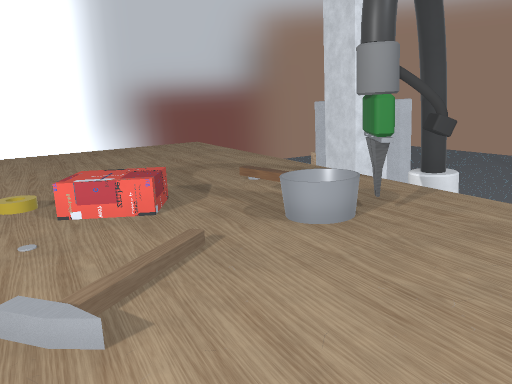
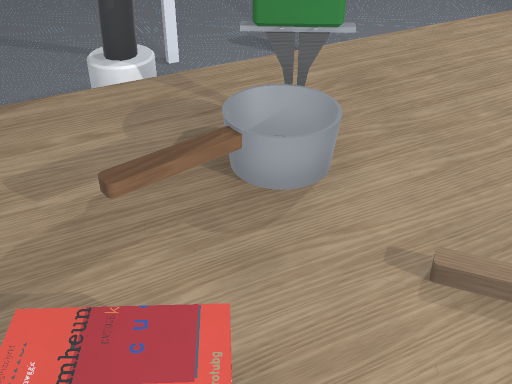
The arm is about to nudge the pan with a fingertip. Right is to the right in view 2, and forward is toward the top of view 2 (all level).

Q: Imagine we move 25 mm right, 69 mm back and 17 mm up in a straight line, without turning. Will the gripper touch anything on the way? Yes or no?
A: Yes
